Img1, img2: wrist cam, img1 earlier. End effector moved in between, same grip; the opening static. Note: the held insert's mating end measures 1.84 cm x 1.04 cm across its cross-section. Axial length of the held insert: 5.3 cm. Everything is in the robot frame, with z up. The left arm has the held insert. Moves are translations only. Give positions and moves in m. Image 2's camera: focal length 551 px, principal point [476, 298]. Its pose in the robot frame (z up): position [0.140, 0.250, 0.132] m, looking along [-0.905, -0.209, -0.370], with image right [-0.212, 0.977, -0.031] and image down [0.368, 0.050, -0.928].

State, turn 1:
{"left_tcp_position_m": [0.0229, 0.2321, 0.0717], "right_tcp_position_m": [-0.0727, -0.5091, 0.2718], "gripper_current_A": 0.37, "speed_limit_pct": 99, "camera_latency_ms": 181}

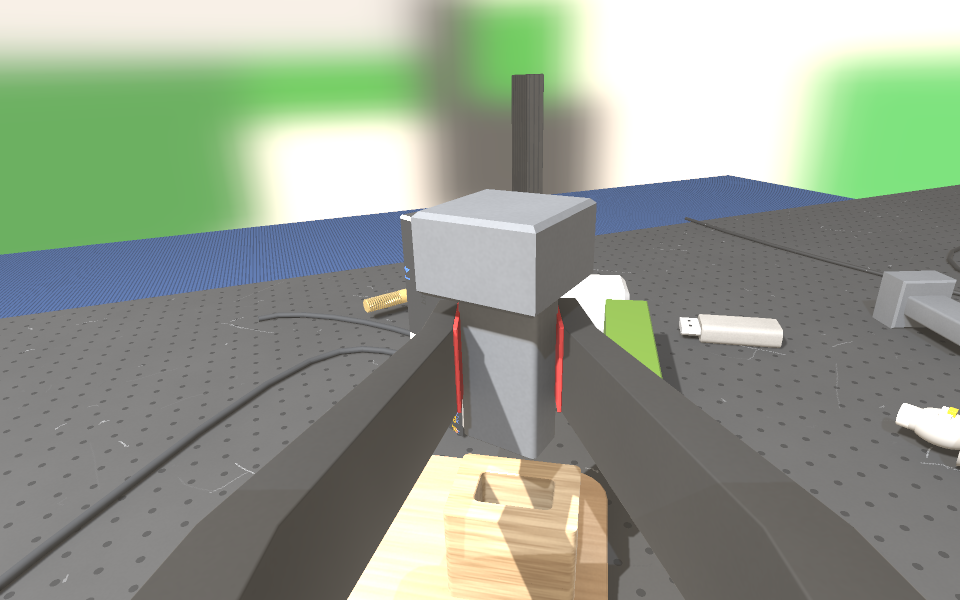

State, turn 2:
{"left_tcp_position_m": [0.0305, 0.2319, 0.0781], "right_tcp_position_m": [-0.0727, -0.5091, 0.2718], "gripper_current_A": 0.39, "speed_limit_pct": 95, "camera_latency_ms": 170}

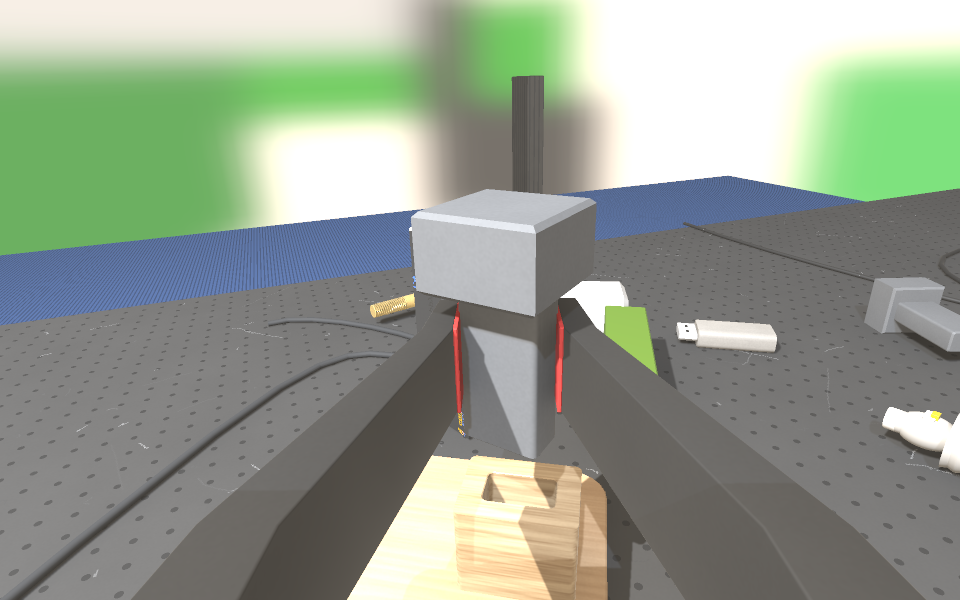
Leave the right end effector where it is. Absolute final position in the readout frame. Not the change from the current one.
[-0.0727, -0.5091, 0.2718]
